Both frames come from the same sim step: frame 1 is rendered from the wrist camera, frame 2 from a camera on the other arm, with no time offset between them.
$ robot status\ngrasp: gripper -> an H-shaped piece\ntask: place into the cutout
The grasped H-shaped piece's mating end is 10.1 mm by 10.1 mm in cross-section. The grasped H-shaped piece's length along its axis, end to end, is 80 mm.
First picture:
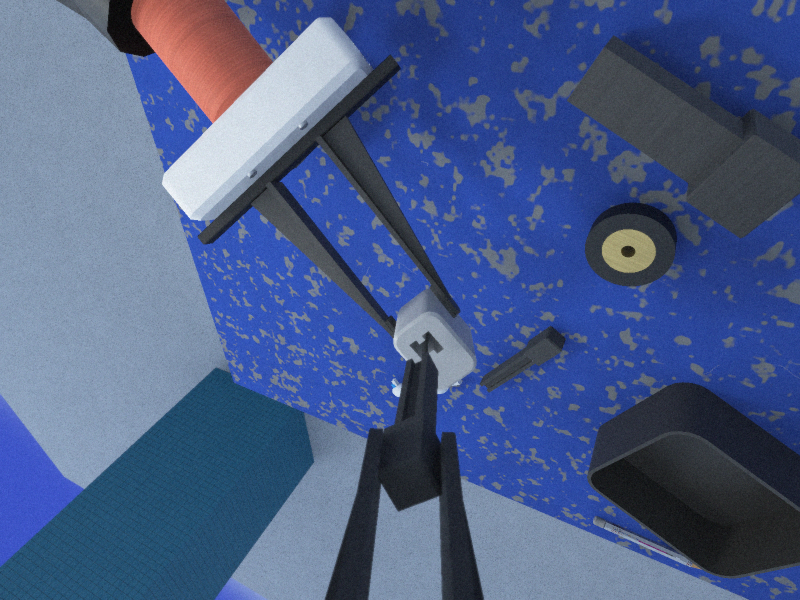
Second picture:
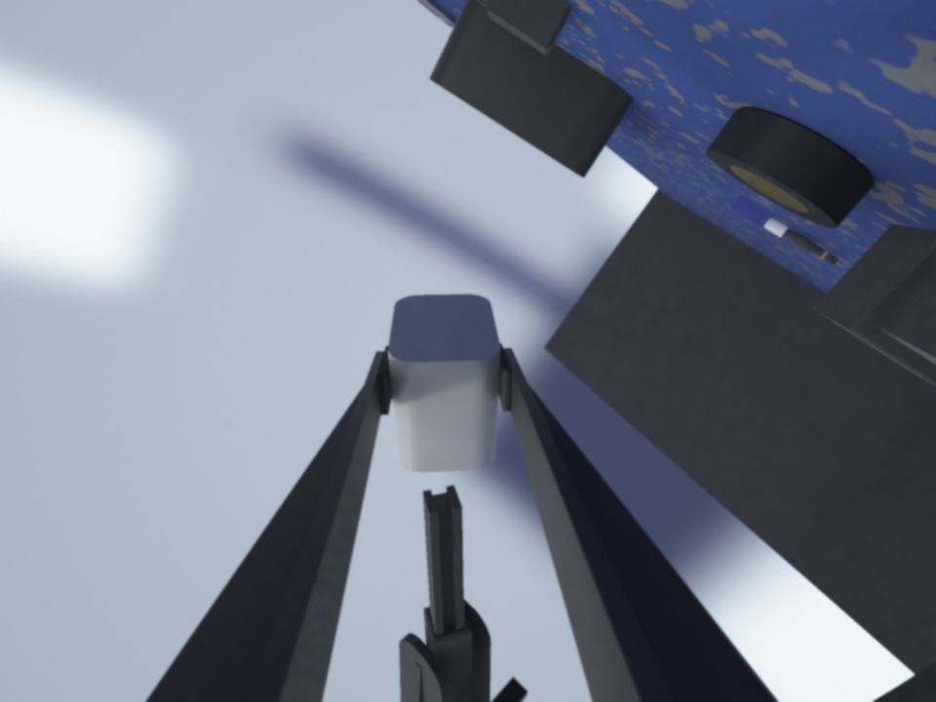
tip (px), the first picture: (422, 365)
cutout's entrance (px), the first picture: (426, 347)
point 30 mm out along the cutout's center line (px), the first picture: (426, 378)
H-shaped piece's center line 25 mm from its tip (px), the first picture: (419, 392)
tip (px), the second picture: (442, 498)
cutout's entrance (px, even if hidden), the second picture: (442, 441)
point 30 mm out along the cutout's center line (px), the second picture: (444, 515)
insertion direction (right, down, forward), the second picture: [0.01, -0.86, -0.50]
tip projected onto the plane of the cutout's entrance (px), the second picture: (440, 445)
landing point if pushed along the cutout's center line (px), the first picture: (423, 345)
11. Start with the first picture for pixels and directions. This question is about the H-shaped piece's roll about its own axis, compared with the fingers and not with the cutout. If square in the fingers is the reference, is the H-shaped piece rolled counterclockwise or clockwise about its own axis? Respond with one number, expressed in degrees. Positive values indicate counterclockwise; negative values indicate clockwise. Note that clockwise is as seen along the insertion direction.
+29.2
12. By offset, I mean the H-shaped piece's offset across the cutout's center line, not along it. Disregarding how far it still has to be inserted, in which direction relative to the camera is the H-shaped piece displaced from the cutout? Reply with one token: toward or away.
toward
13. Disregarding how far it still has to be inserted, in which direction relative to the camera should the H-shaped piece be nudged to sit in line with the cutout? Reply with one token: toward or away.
away
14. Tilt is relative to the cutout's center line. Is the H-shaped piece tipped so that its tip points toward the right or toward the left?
Its tip points toward the right.
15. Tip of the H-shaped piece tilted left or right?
Right
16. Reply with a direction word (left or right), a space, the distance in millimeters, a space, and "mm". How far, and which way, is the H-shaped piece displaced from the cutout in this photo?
left 1.6 mm
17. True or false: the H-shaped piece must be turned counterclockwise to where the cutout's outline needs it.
True
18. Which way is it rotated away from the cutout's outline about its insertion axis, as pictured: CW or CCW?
CW
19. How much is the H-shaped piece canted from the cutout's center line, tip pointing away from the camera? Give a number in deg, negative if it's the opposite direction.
+3.0
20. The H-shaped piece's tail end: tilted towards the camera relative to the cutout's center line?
yes
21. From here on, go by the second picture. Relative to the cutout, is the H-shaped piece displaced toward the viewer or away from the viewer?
Toward the viewer
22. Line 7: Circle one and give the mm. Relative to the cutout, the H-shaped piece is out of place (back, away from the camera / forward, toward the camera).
Forward, toward the camera, 1.7 mm
